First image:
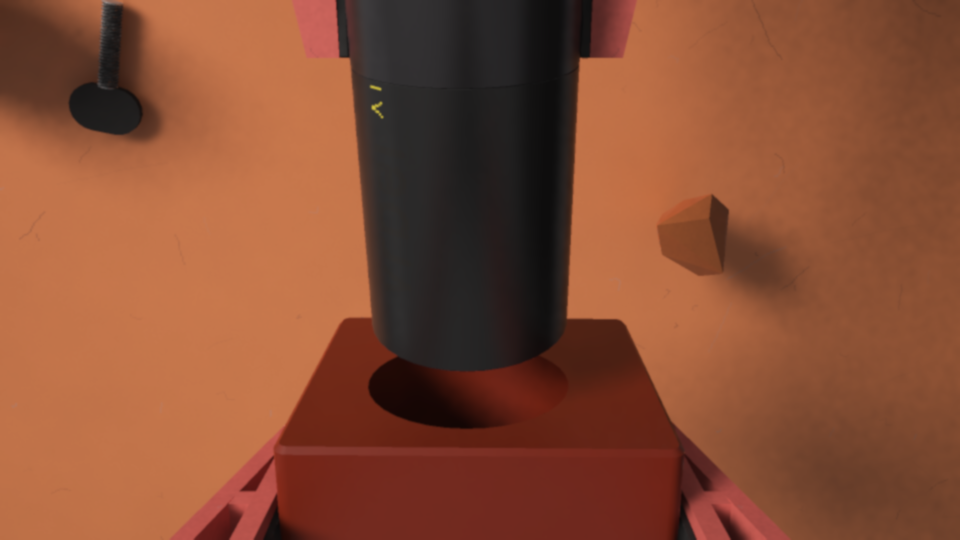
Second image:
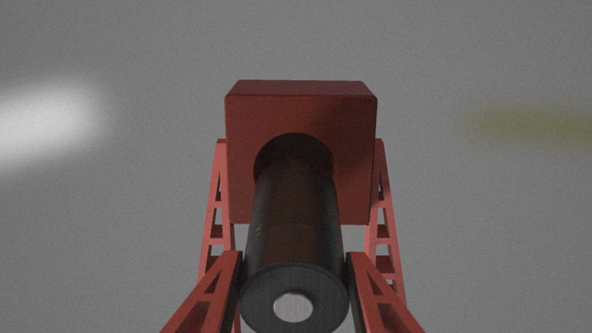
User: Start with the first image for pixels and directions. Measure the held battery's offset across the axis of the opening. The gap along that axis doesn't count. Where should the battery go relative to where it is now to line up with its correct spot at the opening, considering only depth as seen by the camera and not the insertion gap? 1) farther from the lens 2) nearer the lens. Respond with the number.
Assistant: 1
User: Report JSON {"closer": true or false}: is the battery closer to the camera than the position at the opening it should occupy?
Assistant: {"closer": true}
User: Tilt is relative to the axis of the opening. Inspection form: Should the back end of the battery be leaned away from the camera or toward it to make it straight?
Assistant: The back end should be leaned 11° away from the camera.
